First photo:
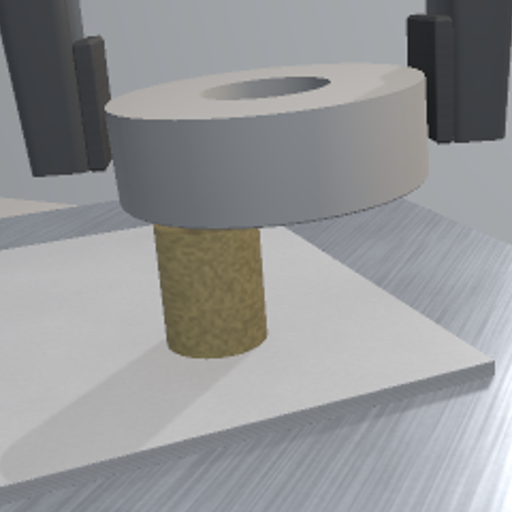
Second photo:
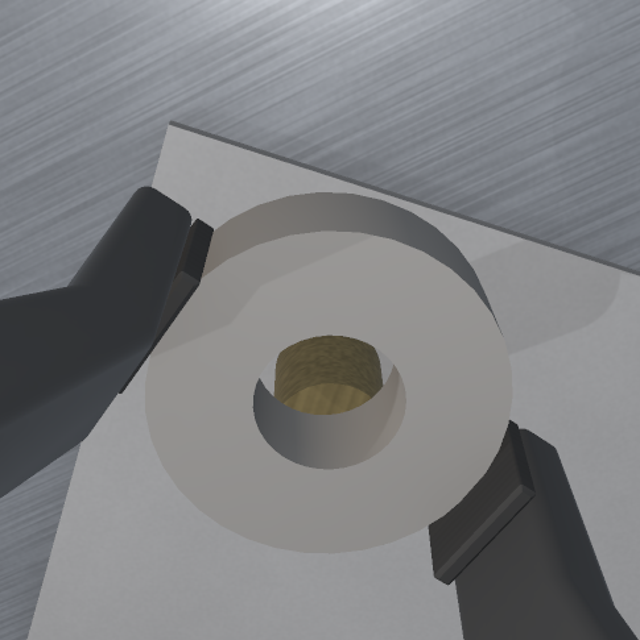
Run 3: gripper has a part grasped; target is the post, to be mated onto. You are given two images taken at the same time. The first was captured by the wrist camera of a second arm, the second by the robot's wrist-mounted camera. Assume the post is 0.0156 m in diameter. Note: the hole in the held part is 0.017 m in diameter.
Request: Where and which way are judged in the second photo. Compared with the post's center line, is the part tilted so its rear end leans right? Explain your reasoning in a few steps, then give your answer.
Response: Leading end at (324, 353)
10 mm back along its center line: (328, 393)
If it were straight, that would be at (326, 391)
The difference has a component of 2.6 px right
At about 8.86 px/mm, that's 2.6 / 8.86 = 0.3 mm
Its rear end leans asin(0.3 / 10) = 2° that way, so its leading end points left
So: yes
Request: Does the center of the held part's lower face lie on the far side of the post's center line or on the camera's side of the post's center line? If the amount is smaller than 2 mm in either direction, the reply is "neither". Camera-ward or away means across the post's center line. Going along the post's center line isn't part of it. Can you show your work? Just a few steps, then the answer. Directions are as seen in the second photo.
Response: The second photo: leading end at (324, 353), post at (330, 435)
The first photo: leading end at (274, 183), post at (205, 218)
Let g be the gap along the axis, d the offset away from the second photo's camera, and s the offset to the right in the second photo
s ≈ -0.4 mm
In the second photo it looks -9.9 mm out along the axis: 0.49 g + 0.87 d = -9.9
In the first photo it looks 3.9 mm out along the axis: 0.96 g + 0.22 d - 0.16 s = 3.9
Solving: g = 7.6 mm, d = -15.6 mm
So: camera's side
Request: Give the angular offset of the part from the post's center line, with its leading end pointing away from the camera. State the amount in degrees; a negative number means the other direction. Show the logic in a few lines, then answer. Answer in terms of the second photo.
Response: Leading end at (324, 353)
10 mm back along its center line: (328, 393)
If it were straight, that would be at (326, 391)
The difference has a component of 1.8 px away from the camera
At about 7.86 px/mm, that's 1.8 / 7.86 = 0.2 mm
Its rear end leans asin(0.2 / 10) = 1° that way, so its leading end points towards the camera
So: -1
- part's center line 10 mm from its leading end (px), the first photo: (266, 108)
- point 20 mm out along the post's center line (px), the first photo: (192, 81)
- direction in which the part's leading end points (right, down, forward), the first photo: [0.09, 0.93, 0.35]
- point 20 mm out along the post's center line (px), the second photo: (333, 519)
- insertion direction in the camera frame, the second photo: [-0.01, -0.46, 0.89]
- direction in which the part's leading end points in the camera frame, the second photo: [-0.04, -0.48, 0.88]
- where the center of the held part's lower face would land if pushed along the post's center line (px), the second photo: (324, 328)
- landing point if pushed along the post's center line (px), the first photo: (278, 236)
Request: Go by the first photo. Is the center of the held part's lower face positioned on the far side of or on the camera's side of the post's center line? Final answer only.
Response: camera's side
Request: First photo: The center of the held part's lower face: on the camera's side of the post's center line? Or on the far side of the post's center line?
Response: camera's side
